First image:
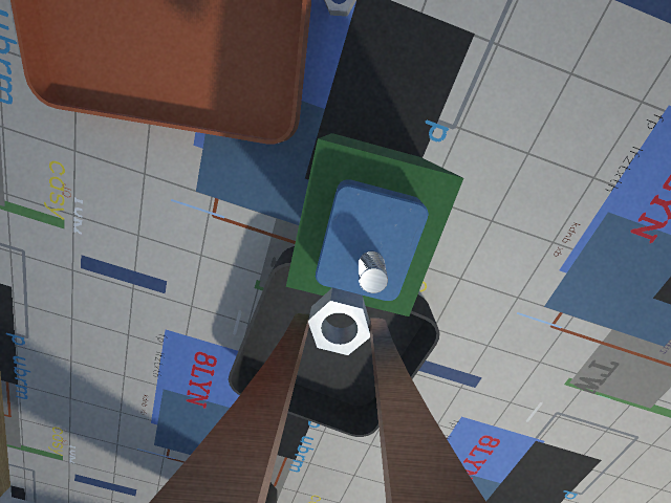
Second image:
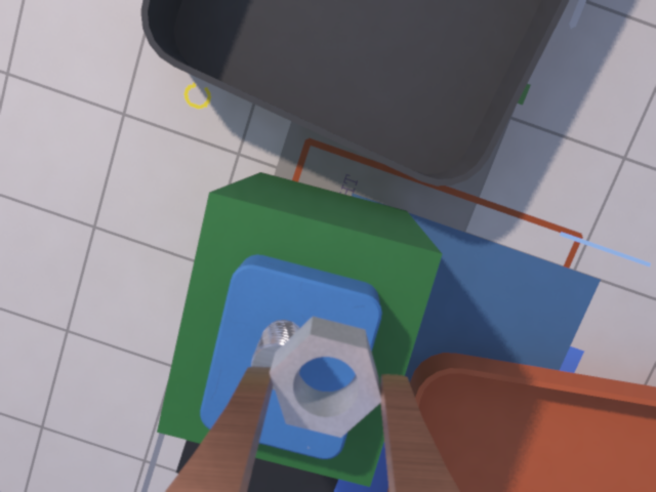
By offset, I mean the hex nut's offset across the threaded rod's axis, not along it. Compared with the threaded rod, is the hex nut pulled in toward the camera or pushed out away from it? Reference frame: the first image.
Pushed out
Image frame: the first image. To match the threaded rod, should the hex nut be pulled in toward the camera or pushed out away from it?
Pulled in
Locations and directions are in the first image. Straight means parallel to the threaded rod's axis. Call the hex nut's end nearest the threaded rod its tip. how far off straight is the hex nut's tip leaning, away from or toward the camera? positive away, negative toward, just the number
+2.3°
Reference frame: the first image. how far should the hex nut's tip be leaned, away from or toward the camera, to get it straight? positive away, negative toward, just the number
-2.3°
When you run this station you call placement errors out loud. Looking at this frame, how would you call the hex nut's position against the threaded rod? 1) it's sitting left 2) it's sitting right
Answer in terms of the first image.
1
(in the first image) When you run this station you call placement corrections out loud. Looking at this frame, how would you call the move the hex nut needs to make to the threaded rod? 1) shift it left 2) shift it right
2
